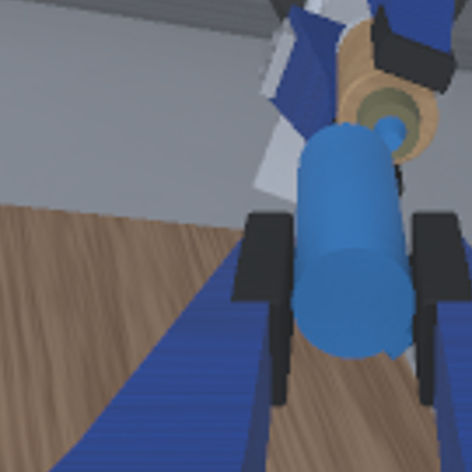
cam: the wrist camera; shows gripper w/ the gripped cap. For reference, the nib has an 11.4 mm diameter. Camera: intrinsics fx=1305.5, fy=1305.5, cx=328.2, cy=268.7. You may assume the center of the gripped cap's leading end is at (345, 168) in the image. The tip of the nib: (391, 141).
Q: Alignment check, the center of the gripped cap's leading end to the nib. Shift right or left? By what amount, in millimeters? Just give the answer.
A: 7.6 mm right
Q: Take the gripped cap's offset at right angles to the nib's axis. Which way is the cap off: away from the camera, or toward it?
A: toward
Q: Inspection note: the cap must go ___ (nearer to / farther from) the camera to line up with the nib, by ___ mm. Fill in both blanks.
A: Farther from, 2.1 mm
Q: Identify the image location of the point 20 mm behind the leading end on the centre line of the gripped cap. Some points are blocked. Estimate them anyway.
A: (348, 215)
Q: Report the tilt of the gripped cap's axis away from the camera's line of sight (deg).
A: 19
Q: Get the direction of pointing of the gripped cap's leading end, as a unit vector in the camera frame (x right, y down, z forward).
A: [-0.01, -0.40, 0.91]
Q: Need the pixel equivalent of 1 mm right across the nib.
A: 6.0
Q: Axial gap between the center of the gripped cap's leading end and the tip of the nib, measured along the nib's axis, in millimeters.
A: 17.9 mm
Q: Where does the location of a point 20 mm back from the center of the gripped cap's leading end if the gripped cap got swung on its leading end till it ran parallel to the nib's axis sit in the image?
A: (346, 215)
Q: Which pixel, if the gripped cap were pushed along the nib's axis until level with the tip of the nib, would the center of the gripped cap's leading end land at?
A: (345, 132)
